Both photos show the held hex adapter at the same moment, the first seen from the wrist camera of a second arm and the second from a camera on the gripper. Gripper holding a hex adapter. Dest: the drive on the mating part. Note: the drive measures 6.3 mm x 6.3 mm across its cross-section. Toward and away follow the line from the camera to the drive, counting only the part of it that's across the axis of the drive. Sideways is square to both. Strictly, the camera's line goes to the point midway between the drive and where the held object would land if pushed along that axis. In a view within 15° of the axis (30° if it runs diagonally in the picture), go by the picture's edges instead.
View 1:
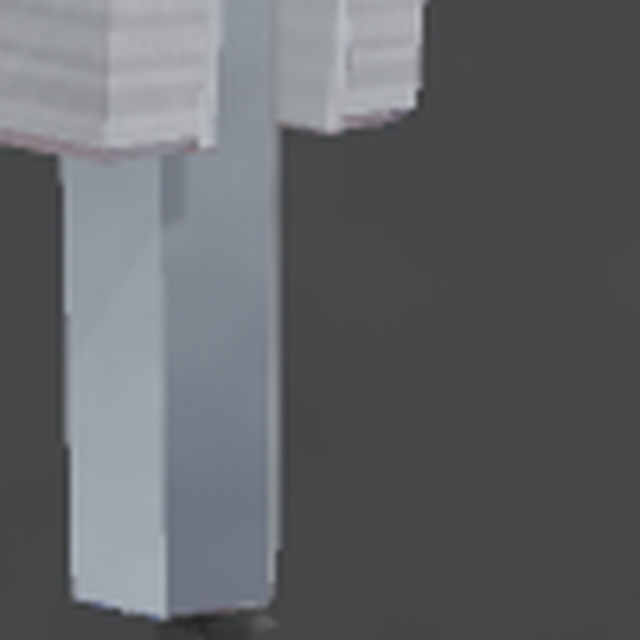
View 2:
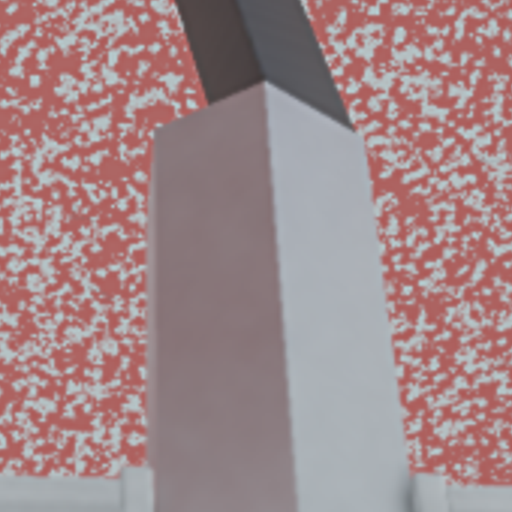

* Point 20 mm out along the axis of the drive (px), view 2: [367, 358]
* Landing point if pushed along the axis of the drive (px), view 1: [176, 614]
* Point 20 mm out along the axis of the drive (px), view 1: [226, 326]

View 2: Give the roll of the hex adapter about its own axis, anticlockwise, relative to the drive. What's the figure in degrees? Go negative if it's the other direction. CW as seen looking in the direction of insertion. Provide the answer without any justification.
-9

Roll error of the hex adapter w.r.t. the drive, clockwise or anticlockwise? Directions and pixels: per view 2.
Clockwise

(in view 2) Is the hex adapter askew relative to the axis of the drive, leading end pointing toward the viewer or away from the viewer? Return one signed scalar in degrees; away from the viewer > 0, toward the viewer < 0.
0
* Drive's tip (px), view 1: [218, 609]
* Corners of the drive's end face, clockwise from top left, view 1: [165, 605], [228, 600], [271, 612], [208, 618]
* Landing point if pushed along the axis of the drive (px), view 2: [247, 164]
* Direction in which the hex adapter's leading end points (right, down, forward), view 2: [0.06, -0.65, 0.76]

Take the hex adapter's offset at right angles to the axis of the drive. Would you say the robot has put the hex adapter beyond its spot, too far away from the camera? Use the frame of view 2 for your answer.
No
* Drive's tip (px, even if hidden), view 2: [300, 176]

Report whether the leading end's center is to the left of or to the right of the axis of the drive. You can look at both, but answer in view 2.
Left

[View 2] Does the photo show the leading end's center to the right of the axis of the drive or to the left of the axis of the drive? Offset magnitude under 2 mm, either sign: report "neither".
Left
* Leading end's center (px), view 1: [177, 586]

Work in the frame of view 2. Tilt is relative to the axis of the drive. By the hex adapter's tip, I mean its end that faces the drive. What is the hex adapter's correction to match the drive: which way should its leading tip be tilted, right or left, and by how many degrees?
Left, 8 degrees

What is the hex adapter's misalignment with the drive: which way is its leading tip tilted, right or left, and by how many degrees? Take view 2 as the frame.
Right, 8 degrees
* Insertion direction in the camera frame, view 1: [-0.08, 0.98, 0.20]
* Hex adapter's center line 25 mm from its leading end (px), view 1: [173, 229]
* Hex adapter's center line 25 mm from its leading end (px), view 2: [269, 439]
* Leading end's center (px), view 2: [252, 180]

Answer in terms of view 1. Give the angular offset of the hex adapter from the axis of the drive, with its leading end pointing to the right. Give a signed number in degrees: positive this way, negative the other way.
2
